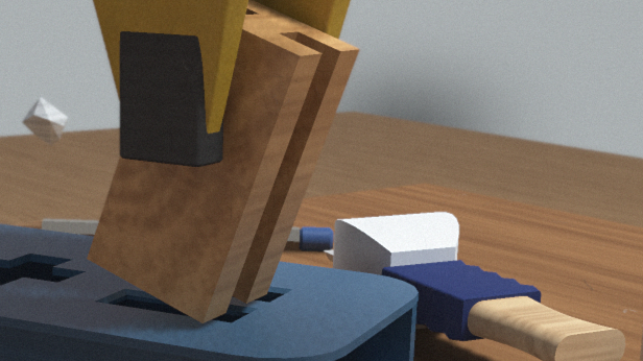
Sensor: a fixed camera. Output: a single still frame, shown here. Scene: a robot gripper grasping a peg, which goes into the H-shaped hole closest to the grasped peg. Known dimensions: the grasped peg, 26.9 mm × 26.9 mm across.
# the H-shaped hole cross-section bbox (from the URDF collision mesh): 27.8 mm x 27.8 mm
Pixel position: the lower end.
x=179, y=277
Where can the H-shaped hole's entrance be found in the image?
x=196, y=295
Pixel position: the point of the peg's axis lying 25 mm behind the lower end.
x=220, y=161
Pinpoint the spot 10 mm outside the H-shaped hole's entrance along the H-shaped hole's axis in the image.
x=197, y=247
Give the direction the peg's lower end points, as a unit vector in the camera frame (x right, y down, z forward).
[-0.33, 0.88, 0.35]
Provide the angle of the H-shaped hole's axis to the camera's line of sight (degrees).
75.5
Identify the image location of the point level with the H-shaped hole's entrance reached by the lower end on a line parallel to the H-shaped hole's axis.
x=178, y=304
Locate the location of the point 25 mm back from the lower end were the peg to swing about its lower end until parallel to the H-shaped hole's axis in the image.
x=182, y=150
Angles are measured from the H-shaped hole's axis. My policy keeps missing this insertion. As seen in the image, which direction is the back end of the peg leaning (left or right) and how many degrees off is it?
Right, 16.8 degrees
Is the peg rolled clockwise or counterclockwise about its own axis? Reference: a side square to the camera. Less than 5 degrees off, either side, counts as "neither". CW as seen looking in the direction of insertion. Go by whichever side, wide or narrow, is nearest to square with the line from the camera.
clockwise
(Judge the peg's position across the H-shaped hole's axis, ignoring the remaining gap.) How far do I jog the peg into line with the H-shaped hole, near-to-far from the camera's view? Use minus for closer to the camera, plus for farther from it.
+7.5 mm
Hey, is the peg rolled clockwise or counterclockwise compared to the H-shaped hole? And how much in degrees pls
2.3 degrees clockwise
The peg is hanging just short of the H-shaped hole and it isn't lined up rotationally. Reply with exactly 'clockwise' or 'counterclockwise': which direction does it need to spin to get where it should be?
counterclockwise
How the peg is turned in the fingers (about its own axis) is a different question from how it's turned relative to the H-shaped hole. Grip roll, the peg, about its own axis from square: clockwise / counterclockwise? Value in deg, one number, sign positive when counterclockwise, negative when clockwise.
3.5
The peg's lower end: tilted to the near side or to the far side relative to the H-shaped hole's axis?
far side
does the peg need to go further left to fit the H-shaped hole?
no
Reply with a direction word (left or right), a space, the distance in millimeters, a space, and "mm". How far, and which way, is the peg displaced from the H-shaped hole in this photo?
left 3.5 mm
